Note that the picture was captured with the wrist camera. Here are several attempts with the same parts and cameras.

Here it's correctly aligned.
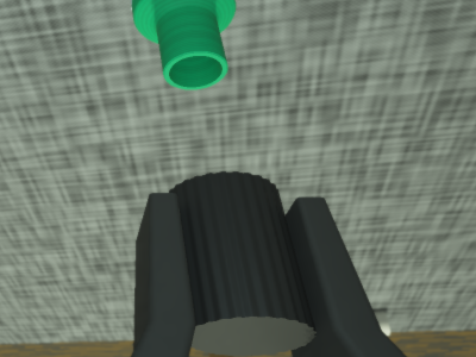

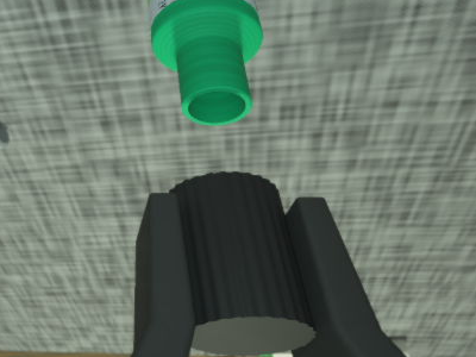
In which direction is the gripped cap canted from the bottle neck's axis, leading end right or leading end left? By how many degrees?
Left, 3°

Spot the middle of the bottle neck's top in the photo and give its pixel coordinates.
[216, 107]

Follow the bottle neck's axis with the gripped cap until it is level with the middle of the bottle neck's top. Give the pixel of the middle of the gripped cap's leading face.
[208, 113]

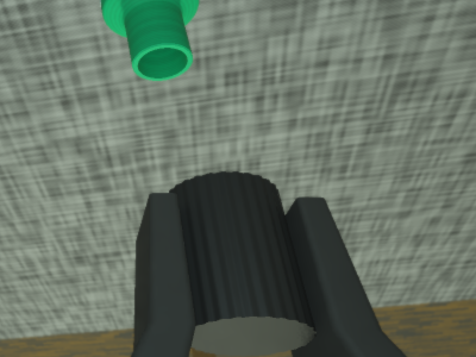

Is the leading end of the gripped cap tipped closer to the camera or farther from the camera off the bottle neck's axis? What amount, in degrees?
Farther, 1°

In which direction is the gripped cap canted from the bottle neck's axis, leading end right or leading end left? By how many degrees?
Right, 3°

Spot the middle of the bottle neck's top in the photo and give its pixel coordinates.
[162, 63]

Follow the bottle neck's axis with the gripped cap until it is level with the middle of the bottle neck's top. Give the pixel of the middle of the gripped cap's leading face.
[183, 52]

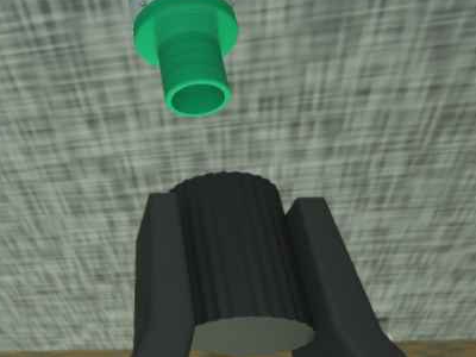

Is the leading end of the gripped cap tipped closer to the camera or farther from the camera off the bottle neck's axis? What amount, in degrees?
0°

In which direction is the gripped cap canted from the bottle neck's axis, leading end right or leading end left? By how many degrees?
0°

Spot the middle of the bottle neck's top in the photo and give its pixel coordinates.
[197, 99]

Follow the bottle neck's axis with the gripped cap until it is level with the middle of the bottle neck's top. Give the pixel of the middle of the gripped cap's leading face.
[199, 92]

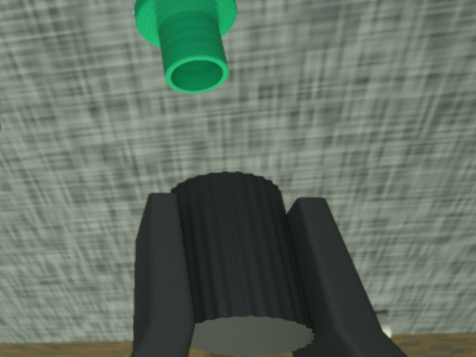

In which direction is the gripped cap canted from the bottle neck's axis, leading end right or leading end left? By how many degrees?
Right, 1°

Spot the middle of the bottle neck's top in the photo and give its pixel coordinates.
[196, 75]

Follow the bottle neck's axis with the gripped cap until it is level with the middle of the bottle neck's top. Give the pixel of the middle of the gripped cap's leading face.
[197, 69]

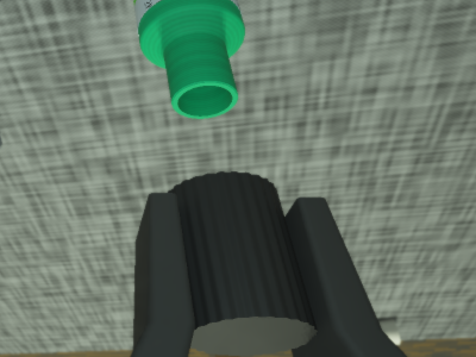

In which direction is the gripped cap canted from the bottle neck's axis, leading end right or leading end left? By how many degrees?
Left, 1°

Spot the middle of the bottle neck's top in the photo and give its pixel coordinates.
[204, 101]

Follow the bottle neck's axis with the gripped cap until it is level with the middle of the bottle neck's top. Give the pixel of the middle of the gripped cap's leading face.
[198, 97]

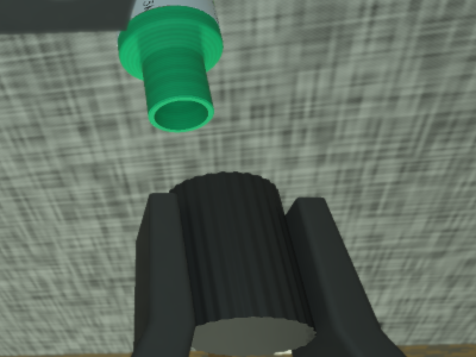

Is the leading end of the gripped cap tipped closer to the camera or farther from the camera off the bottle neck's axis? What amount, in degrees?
0°

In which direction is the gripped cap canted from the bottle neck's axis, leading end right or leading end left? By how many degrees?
0°

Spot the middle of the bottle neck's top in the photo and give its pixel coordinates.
[181, 115]

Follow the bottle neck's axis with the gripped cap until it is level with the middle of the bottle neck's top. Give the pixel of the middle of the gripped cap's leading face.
[202, 105]
